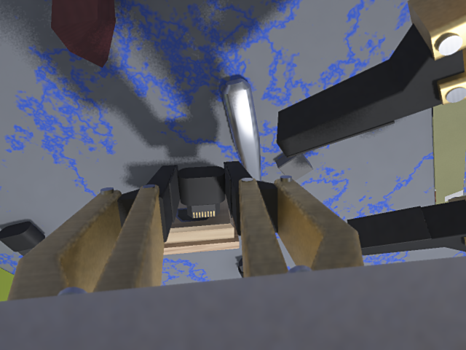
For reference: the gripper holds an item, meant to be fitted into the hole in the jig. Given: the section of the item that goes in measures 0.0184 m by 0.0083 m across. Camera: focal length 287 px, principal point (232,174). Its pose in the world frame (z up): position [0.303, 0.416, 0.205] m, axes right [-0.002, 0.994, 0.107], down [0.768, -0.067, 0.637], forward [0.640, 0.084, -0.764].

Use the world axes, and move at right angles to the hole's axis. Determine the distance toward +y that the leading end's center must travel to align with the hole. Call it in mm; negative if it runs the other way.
-6

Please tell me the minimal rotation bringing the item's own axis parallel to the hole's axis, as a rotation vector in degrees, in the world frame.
[0, 11, 1]

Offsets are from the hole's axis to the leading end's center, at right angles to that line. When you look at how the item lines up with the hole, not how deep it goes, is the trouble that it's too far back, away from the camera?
No

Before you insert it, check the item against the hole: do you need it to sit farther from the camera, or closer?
Farther

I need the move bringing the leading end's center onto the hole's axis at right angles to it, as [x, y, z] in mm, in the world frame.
[0.0, -6.0, -3.8]

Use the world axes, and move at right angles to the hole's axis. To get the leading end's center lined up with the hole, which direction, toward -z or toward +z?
-z

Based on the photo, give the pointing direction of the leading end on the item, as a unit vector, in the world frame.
[0.98, -0.02, 0.19]

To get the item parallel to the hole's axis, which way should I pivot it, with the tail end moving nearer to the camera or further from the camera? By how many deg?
11 degrees nearer

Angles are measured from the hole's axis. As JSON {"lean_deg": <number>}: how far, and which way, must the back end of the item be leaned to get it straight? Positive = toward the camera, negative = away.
{"lean_deg": 11}

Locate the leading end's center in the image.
(203,213)

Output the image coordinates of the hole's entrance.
(194,214)

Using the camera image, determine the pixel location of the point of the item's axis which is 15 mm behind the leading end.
(202,190)

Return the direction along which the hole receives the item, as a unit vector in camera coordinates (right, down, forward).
[0.00, 0.77, 0.64]

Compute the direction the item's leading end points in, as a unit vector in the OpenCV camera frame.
[0.00, 0.88, 0.48]

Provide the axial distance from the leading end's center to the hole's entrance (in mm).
4

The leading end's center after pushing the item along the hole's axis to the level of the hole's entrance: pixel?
(204,218)
